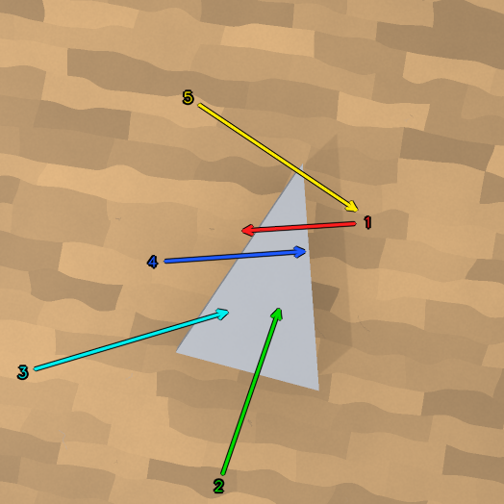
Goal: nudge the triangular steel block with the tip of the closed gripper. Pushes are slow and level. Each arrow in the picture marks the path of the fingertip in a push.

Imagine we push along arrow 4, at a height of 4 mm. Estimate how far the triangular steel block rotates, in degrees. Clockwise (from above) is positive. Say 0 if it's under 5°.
40

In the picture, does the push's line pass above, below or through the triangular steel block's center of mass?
Above it

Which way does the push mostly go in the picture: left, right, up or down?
right
